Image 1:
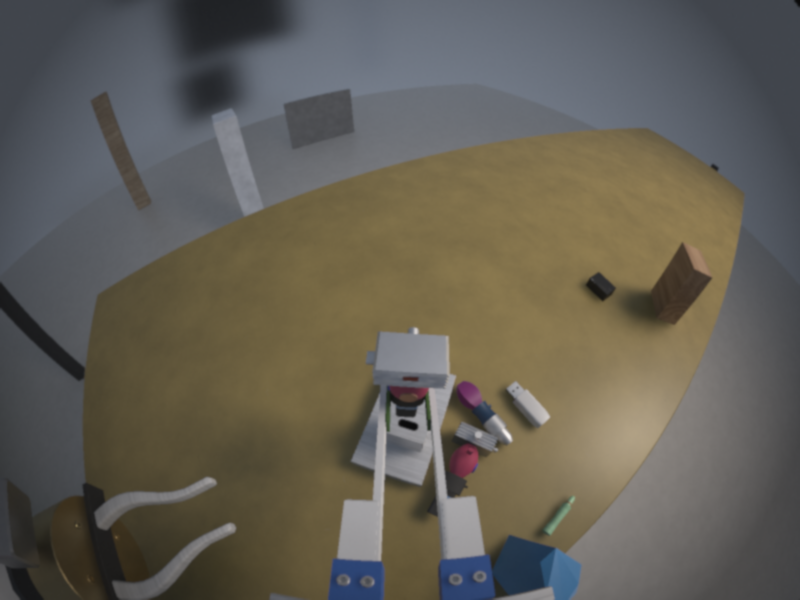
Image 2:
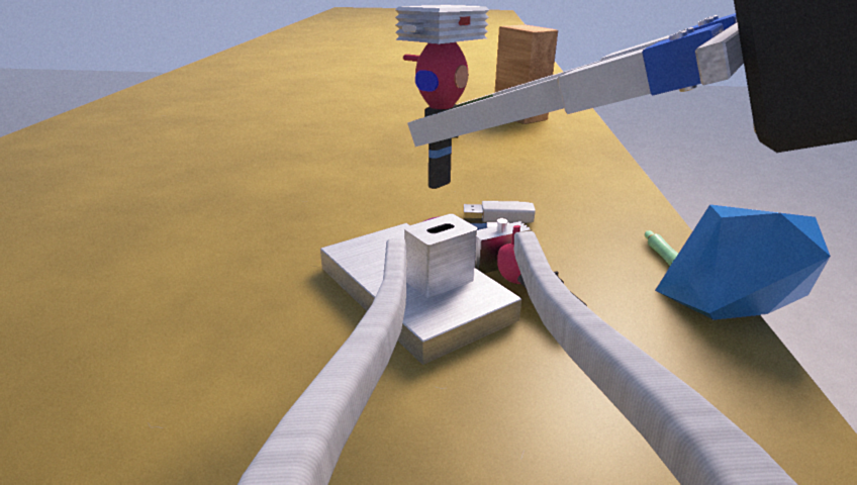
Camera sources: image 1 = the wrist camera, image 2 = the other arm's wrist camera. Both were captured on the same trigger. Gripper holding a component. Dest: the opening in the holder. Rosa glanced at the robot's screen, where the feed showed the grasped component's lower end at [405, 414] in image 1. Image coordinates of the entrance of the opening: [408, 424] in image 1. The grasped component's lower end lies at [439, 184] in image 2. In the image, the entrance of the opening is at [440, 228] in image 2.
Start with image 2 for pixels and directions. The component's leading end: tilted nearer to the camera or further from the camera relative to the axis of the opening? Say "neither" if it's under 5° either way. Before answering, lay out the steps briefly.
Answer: If it were straight, the component would be seen about 68° from end-on
It's seen about 71° from end-on
Its top leans 71 - 68 = 3° further from the camera, so its leading end points nearer to the camera
Answer: neither
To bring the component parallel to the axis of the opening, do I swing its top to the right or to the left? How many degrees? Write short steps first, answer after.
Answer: Leading end at [439, 184]
50 mm back along its center line: [442, 64]
If it were straight, that would be at [442, 65]
The difference has a component of 0.2 px to the left
At about 2.54 px/mm, that's 0.2 / 2.54 = 0.1 mm
Its top leans asin(0.1 / 50) = 0° that way
Answer: 0°
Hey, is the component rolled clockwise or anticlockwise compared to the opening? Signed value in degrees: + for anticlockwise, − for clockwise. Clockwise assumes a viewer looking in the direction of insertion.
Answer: 15
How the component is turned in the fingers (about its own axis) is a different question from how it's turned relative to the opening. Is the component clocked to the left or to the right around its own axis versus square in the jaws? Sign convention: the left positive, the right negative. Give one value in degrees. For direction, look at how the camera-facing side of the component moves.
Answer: 5
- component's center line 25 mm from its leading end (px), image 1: [407, 397]
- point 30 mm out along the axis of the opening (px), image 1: [408, 409]
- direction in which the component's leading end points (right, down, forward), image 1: [-0.01, 0.66, 0.75]
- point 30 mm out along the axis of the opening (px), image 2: [442, 165]
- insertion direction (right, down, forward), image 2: [-0.01, 0.88, 0.47]
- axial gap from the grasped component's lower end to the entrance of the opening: 21.7 mm
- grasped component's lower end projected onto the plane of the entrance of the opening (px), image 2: [438, 229]
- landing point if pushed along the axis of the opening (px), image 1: [405, 424]
